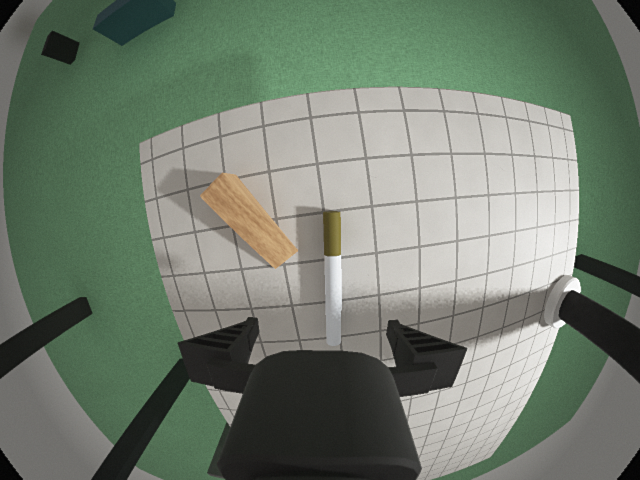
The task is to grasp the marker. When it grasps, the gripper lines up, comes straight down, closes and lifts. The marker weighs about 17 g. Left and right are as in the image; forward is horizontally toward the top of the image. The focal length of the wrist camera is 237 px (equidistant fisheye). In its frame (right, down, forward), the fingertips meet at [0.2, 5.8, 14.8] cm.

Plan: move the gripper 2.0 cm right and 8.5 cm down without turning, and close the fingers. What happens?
It's held firmly, and lifts cleanly.

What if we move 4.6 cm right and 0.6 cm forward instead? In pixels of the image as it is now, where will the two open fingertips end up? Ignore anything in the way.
[327, 319] and [448, 314]

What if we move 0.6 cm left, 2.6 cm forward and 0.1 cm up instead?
[245, 290] and [382, 293]

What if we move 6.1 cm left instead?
[182, 316] and [295, 328]

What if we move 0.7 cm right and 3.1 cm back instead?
[273, 360] and [390, 361]
